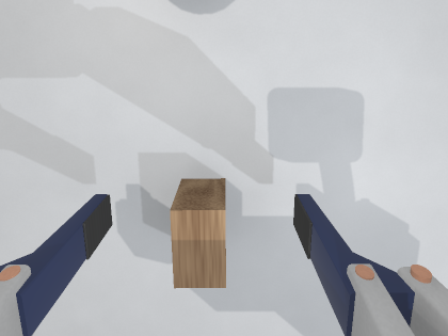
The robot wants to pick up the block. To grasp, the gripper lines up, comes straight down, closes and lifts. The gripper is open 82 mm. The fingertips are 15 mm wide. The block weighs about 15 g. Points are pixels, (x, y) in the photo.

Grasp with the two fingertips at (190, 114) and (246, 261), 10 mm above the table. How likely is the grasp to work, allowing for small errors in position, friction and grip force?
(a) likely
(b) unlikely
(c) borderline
b
